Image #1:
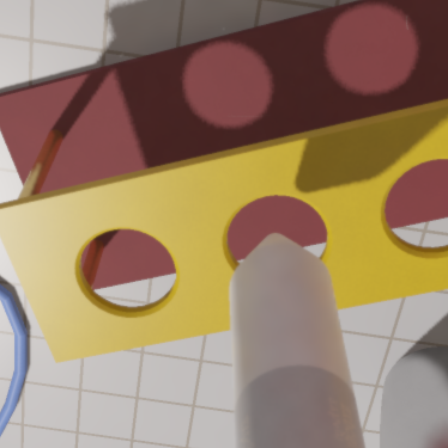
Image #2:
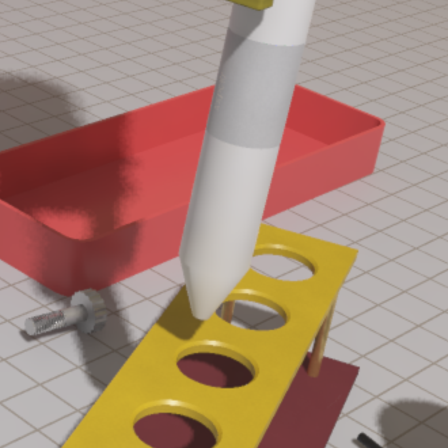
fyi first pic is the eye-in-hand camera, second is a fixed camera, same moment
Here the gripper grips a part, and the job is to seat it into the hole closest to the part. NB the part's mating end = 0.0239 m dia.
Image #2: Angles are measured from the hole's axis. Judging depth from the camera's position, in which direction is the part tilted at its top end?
Away from the camera's position
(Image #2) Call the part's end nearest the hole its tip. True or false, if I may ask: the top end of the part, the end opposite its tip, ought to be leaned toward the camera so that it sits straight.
True
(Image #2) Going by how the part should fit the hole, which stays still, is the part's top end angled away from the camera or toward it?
The top end is angled 3.0 degrees away from the camera.
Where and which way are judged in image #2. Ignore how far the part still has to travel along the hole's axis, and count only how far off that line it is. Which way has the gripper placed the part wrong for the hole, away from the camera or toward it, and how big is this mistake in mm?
Away from the camera, 3.2 mm.
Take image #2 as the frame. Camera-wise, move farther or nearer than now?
Nearer
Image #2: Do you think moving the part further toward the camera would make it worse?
No
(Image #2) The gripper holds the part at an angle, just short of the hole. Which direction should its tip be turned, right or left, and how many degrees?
Right, 2.2 degrees
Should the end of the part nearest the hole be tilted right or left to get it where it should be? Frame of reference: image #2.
right
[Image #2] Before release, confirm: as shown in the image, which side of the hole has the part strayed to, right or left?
Left
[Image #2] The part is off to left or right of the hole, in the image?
Left
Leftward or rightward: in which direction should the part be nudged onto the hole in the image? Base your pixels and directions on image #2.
Rightward
